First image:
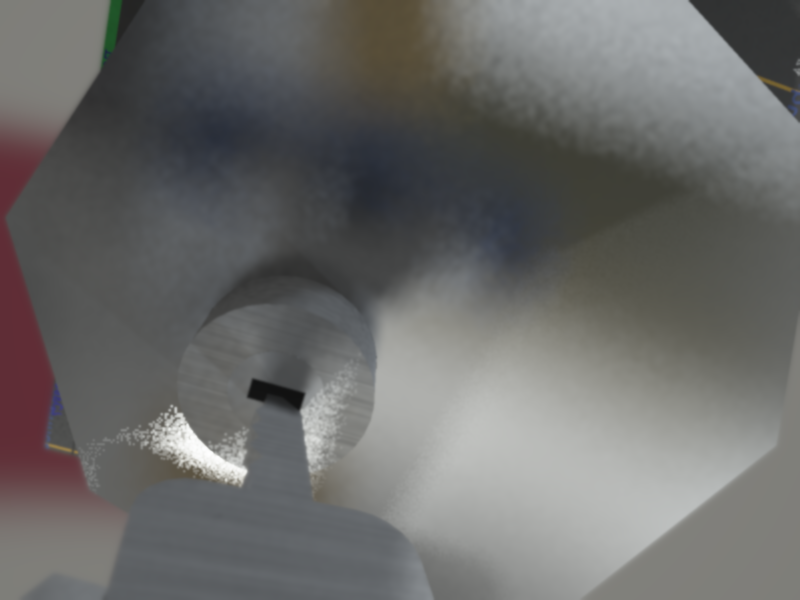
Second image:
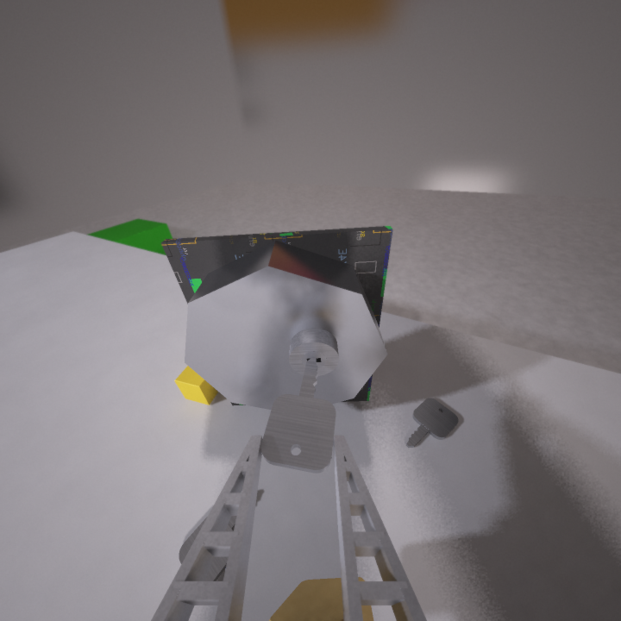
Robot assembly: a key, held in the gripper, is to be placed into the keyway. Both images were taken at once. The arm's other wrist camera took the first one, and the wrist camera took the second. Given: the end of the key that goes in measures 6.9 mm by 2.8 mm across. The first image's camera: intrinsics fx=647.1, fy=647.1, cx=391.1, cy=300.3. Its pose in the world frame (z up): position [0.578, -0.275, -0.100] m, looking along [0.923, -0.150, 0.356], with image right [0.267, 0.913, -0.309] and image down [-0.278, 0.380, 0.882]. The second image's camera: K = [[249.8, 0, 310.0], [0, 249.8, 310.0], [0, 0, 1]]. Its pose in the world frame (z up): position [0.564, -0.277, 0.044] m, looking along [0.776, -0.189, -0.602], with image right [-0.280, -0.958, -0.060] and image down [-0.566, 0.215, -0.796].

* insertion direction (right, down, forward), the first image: [0.00, -0.37, 0.93]
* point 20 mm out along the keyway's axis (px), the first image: (244, 494)
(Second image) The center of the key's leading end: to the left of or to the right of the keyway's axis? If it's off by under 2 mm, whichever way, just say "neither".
neither
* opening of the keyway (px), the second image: (313, 360)
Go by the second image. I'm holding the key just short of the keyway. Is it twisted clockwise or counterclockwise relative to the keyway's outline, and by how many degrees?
Clockwise, 3 degrees.
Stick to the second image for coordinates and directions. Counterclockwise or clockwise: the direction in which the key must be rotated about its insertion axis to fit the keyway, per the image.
counterclockwise
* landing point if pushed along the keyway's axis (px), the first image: (272, 402)
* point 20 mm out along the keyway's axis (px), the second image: (314, 394)
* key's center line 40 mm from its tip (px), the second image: (298, 441)
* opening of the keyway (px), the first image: (276, 395)
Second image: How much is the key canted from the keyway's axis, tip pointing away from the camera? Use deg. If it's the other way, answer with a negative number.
-6
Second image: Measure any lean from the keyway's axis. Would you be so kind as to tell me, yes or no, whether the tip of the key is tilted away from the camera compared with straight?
No
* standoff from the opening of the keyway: 0.5 mm
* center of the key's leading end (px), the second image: (314, 359)
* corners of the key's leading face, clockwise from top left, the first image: (267, 393), (282, 397), (276, 415), (260, 411)
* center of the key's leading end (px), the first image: (271, 404)
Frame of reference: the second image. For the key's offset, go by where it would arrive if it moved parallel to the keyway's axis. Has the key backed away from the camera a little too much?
No
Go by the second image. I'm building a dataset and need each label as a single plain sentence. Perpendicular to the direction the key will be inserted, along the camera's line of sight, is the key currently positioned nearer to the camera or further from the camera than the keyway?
It is positioned nearer to the camera.
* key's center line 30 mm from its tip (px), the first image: (279, 569)
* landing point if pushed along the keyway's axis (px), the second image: (314, 358)
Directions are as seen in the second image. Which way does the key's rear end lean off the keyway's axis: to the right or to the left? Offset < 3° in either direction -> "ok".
left
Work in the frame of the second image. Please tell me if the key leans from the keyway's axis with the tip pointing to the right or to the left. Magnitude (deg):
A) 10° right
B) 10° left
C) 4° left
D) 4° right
A
